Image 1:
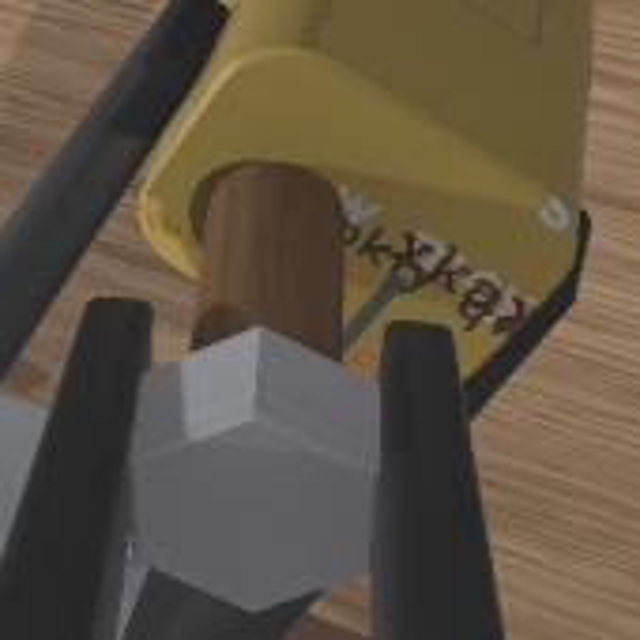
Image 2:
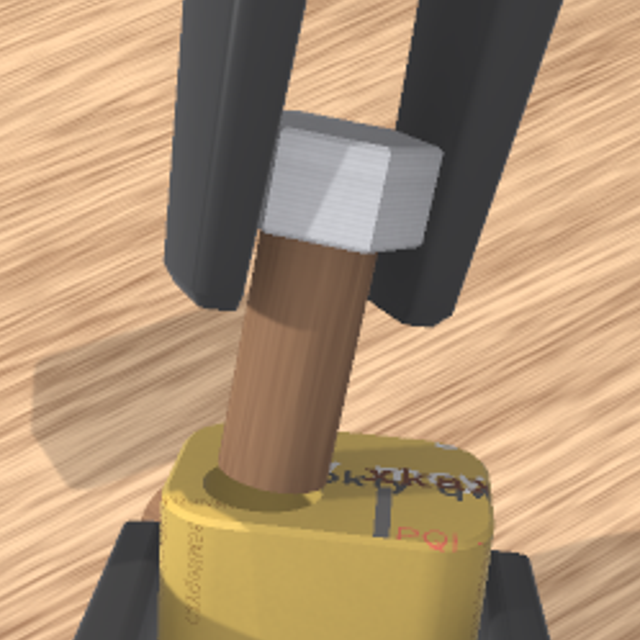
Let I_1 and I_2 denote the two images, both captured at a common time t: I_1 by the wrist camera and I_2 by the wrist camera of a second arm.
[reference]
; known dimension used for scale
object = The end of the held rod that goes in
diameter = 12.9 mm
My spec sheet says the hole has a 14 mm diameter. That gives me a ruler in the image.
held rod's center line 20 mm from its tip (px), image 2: (306, 304)
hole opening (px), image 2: (263, 484)
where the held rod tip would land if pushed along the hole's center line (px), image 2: (271, 478)
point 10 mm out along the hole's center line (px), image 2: (268, 404)
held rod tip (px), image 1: (276, 218)
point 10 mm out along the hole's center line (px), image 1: (240, 286)
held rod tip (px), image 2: (272, 470)
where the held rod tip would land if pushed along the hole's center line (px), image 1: (278, 212)
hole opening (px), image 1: (260, 221)
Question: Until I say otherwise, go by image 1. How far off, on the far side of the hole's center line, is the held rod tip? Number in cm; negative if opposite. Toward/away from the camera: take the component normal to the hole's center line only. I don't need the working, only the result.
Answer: -0.17
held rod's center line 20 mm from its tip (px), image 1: (265, 357)
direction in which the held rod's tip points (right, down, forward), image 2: [-0.18, 0.91, 0.37]
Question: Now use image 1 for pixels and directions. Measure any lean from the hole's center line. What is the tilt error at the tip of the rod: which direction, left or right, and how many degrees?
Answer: Left, 7°
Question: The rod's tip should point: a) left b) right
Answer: b
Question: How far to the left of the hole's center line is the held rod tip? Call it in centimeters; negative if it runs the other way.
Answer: -0.13
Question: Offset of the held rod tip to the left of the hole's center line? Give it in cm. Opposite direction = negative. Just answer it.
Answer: -0.13
